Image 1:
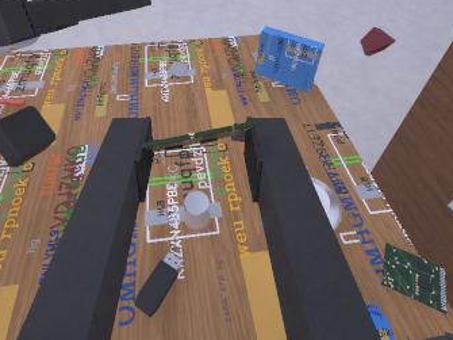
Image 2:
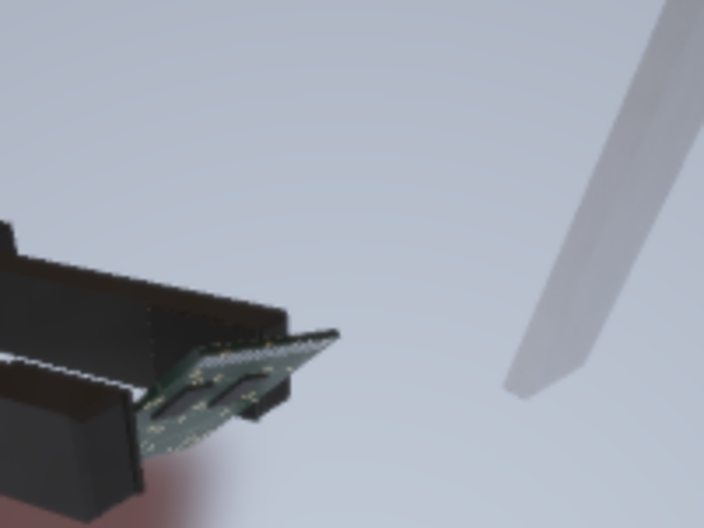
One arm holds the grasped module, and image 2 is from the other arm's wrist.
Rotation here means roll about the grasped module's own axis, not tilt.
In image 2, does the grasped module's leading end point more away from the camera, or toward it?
toward
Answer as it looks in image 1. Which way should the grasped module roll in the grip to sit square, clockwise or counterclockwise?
clockwise
